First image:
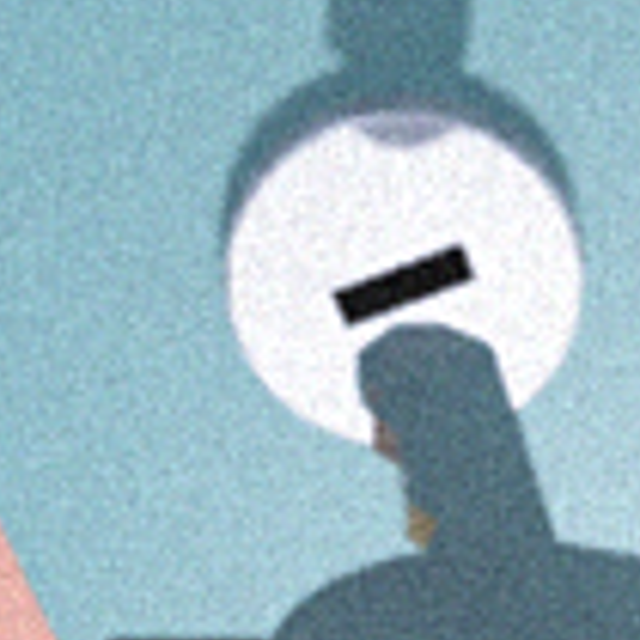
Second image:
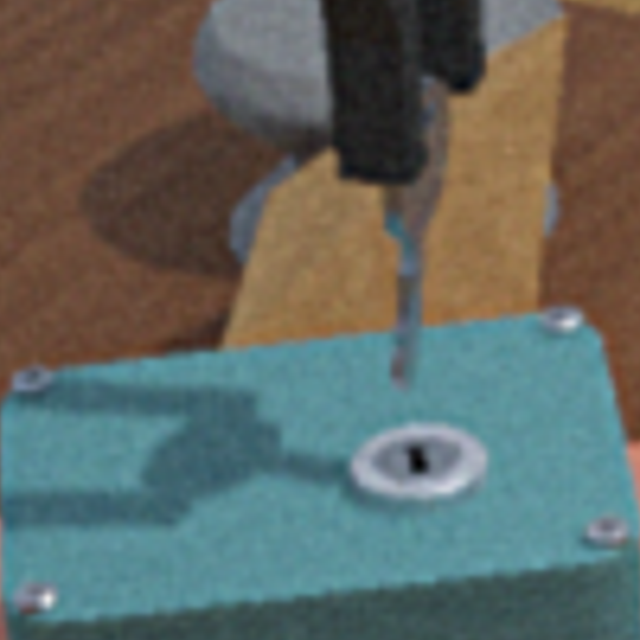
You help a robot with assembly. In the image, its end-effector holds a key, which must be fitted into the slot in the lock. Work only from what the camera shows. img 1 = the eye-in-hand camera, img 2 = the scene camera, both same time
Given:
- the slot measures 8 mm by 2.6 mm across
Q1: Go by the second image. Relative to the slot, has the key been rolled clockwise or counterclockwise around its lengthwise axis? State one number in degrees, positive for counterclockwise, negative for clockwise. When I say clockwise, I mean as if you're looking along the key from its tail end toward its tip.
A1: -22
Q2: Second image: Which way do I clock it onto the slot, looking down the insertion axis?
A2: Counterclockwise
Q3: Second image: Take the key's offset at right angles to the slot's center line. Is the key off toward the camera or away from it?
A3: away
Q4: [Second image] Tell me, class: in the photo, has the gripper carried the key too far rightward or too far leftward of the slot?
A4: It has carried it too far leftward.
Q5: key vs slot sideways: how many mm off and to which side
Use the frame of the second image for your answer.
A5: 1.2 mm, left
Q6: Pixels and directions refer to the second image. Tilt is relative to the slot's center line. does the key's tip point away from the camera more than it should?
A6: no
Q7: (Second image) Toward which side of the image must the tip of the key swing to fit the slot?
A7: Right
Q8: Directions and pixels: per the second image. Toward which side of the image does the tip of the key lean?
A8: Left
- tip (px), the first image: (414, 336)
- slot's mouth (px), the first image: (403, 285)
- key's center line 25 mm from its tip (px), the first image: (485, 589)
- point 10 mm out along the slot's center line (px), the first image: (398, 357)
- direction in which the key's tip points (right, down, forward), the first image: [-0.15, -0.37, 0.92]
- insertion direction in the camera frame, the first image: [0.00, -0.29, 0.96]
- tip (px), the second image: (403, 388)
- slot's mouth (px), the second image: (417, 458)
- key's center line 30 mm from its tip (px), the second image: (415, 190)
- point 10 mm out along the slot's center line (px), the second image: (412, 398)
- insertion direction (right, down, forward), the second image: [0.11, 0.78, 0.62]
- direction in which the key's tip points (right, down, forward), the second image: [-0.02, 0.85, 0.53]
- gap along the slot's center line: 11.0 mm
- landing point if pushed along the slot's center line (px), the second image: (409, 454)
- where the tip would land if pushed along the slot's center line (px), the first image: (419, 258)
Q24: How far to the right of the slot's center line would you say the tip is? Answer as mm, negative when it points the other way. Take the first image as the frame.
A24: 0.8
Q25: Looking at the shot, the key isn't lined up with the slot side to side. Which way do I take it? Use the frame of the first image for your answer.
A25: Left
